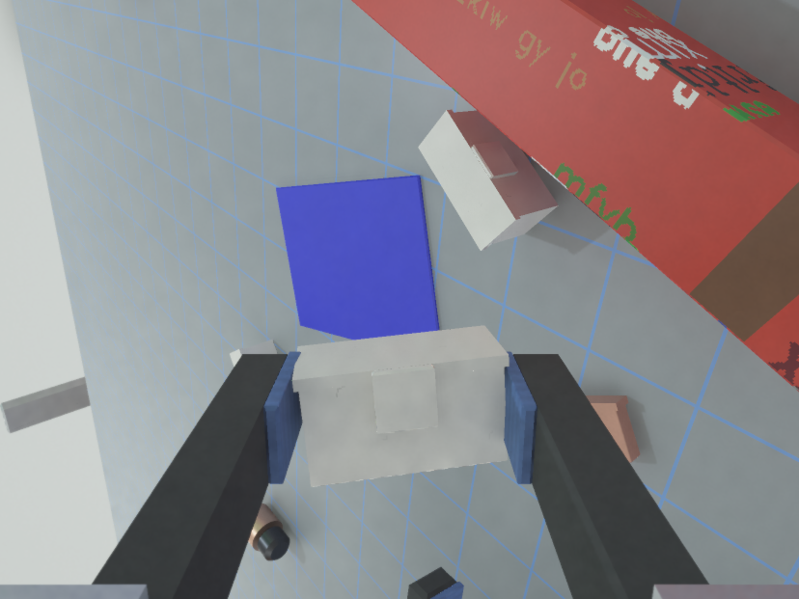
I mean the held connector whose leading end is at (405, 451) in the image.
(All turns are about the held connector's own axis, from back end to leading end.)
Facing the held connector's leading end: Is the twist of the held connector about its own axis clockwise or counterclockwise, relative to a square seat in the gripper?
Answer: Clockwise
